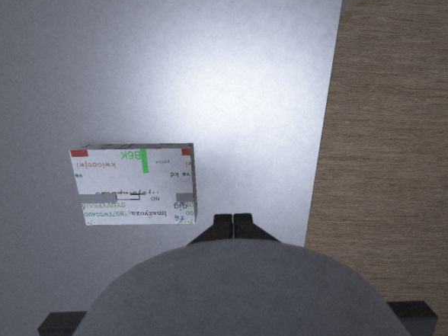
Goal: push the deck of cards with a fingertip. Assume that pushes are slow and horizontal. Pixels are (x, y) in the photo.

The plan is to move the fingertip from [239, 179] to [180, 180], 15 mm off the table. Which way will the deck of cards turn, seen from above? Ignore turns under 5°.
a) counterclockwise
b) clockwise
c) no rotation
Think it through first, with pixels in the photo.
In the photo, it goes mostly left.
The center of mass is at [139, 184].
The push's line passes through the center of mass.
Pushing left, through the center of mass, slides it with almost no turn.
Answer: c
